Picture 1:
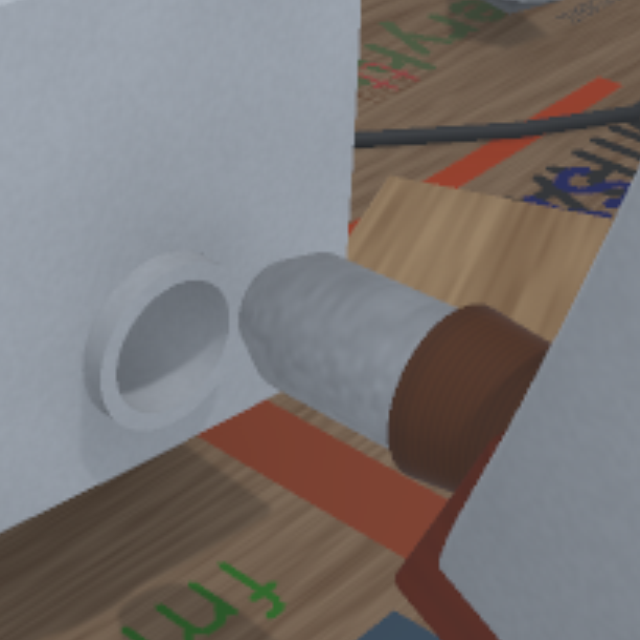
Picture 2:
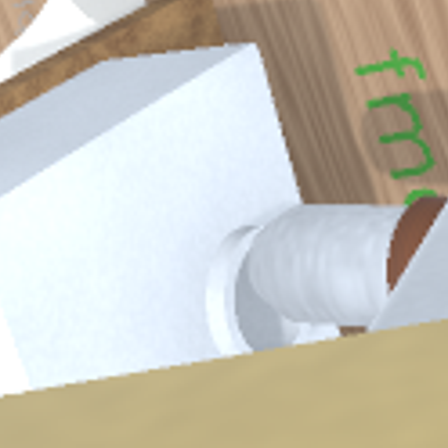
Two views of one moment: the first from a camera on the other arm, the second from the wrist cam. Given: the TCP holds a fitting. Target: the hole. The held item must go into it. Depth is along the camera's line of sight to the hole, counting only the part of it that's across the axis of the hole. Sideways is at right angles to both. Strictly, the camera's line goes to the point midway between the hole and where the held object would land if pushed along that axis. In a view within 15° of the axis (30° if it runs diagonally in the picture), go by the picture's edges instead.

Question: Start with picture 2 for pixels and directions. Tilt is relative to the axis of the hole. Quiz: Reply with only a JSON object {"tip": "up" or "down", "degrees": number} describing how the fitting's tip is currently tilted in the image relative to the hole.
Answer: {"tip": "up", "degrees": 3}

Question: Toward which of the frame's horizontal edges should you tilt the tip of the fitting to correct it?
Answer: Toward the bottom edge

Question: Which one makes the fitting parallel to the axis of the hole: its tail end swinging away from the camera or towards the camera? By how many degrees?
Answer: away, 5°

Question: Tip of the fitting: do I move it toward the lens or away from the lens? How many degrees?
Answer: Toward the lens, 5°

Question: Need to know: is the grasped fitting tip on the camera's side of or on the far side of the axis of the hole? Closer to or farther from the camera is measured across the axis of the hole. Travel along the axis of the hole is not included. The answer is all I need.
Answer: camera's side
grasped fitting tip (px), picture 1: [274, 306]
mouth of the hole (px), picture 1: [174, 347]
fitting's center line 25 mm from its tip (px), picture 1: [506, 419]
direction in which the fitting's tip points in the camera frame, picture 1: [-0.55, -0.22, 0.80]
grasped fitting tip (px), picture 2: [274, 262]
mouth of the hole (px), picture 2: [270, 299]
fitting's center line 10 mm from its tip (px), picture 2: [351, 265]
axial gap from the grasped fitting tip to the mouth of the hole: 5.4 mm
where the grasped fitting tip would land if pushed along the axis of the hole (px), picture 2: [231, 263]
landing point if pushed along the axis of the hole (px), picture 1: [230, 279]

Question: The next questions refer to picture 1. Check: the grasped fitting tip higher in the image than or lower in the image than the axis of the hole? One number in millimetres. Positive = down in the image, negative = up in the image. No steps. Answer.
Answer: -7.4

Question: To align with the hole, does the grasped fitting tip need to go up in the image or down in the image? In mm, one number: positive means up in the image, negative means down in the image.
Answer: -7.4
